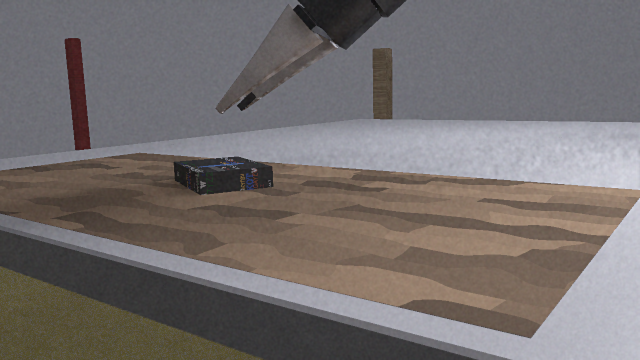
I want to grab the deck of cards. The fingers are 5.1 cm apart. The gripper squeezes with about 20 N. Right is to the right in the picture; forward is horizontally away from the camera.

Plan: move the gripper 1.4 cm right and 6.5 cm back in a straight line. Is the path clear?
Yes.
